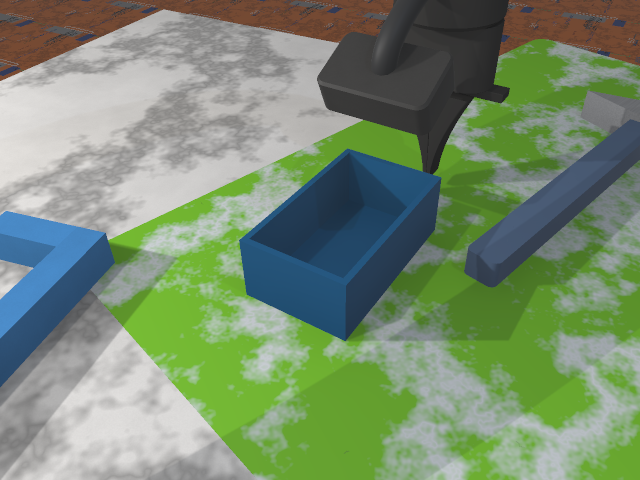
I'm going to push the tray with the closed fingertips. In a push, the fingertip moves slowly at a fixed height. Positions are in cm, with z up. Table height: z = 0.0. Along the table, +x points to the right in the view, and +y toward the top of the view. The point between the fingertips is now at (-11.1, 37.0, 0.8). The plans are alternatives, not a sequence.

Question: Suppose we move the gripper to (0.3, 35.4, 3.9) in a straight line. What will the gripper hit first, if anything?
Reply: Nothing

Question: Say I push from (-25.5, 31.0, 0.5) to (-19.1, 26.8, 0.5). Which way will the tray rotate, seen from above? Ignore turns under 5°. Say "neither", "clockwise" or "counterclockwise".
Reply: counterclockwise

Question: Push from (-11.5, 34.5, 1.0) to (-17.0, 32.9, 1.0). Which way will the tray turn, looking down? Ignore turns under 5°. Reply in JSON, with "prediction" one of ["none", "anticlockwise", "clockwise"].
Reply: {"prediction": "anticlockwise"}
